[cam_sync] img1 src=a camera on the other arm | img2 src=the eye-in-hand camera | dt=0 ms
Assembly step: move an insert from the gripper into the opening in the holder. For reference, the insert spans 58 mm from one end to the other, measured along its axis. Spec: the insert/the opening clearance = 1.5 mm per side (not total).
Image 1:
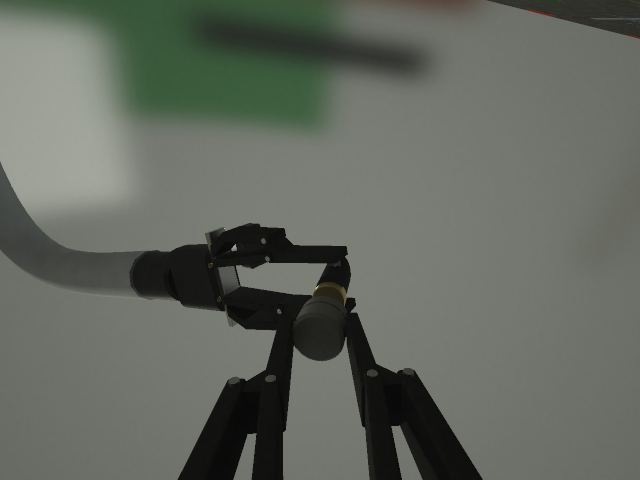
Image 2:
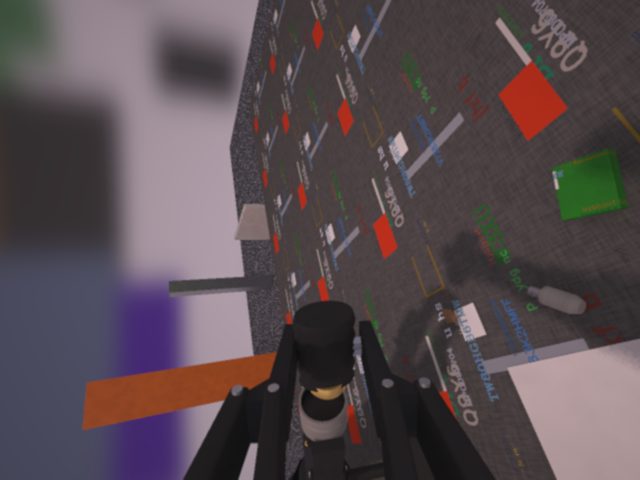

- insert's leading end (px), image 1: (328, 301)
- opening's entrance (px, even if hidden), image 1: (324, 318)
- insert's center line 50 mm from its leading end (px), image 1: (337, 274)
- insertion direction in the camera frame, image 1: [-0.21, 0.26, -0.94]
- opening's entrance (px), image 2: (322, 399)
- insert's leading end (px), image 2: (327, 382)
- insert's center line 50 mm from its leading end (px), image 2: (324, 325)
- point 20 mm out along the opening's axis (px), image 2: (321, 379)
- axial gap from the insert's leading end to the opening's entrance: 17.7 mm
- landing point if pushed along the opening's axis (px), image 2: (328, 400)
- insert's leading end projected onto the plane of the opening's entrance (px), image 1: (322, 313)

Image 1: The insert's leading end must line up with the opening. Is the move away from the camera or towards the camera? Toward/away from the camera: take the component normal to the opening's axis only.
away

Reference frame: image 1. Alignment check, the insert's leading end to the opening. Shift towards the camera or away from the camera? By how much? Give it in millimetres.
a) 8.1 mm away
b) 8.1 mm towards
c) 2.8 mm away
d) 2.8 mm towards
c

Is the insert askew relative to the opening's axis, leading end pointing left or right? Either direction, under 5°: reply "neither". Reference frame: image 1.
neither
